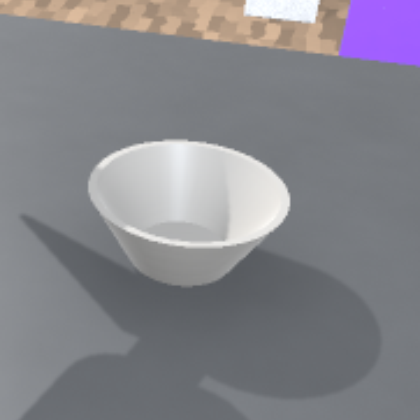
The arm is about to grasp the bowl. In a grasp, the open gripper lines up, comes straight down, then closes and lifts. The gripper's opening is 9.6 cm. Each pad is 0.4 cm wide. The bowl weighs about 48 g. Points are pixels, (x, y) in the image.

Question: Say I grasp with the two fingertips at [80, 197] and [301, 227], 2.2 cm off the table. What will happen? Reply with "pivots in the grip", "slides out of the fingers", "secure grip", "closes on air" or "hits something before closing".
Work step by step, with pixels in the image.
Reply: Way in: clear.
The fingers overlap it by 1.2 cm from their tips.
Width at the pads: 8.4 cm
Once gripped, the pads press on it head-on.
Weight: about 48 g
Center of mass: [183, 225], 0.3 cm horizontally from the middle of where it's gripped
The pads can hold that.
Answer: secure grip
